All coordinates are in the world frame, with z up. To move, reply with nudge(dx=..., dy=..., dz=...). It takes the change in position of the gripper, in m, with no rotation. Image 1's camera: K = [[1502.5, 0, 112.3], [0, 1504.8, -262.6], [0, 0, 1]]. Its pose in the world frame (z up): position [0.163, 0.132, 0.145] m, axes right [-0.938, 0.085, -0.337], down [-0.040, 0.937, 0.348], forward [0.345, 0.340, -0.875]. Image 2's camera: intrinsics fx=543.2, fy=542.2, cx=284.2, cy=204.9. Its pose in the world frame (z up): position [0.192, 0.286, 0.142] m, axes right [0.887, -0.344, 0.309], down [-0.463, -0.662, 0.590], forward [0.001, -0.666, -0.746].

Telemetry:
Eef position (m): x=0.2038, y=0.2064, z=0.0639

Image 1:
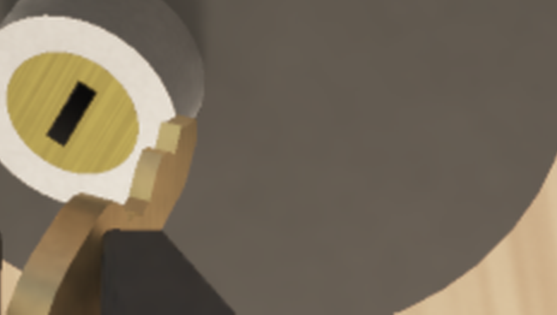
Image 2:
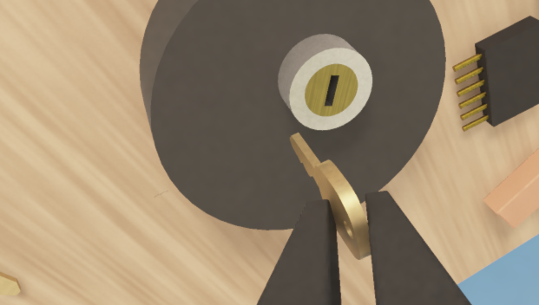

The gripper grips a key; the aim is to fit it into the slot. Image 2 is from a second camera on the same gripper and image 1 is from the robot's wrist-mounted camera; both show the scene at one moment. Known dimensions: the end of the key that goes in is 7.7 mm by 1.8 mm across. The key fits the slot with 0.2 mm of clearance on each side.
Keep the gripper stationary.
nudge(dx=0.0000, dy=0.0000, dz=0.0000)

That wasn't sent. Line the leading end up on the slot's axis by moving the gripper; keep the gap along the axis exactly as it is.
nudge(dx=0.0135, dy=0.0040, dz=0.0000)
